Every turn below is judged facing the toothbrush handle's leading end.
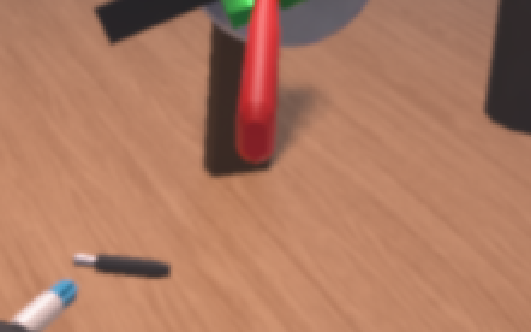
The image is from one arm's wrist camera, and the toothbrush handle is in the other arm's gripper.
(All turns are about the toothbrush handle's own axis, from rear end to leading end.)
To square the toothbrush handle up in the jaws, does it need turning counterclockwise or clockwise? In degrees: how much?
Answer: counterclockwise, 24°
